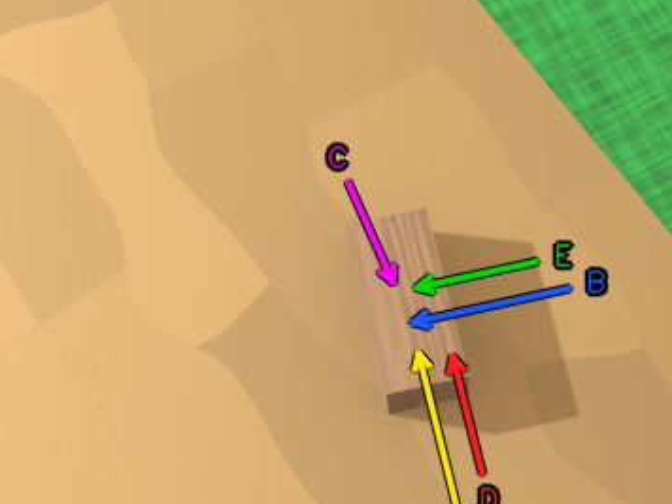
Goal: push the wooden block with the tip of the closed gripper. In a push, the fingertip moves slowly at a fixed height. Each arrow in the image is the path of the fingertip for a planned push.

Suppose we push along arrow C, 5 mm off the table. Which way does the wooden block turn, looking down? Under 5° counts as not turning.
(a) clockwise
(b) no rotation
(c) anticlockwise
b
